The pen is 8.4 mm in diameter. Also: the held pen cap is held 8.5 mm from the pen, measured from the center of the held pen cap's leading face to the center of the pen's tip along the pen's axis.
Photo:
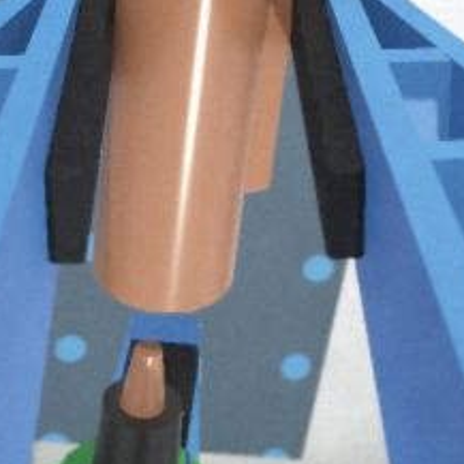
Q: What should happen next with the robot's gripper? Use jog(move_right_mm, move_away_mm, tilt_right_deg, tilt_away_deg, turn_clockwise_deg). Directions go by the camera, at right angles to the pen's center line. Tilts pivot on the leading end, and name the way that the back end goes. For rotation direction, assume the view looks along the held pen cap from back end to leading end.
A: jog(-0.4, 0.2, 0, 0, 0)

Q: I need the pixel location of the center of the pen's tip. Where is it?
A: [148, 348]

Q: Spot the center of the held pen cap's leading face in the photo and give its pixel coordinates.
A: [161, 271]

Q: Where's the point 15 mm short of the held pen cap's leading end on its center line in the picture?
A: [178, 124]

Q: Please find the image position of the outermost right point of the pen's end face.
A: [162, 350]

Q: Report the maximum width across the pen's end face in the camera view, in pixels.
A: 27

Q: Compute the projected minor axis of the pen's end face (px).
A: 17

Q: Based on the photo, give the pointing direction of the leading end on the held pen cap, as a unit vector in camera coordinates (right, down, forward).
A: [-0.11, 0.93, 0.35]

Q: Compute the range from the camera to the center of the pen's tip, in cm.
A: 14.3 cm

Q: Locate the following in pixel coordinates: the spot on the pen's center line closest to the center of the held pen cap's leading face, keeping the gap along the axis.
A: [157, 269]

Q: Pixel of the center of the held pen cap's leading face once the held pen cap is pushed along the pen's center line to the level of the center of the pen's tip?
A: [152, 350]
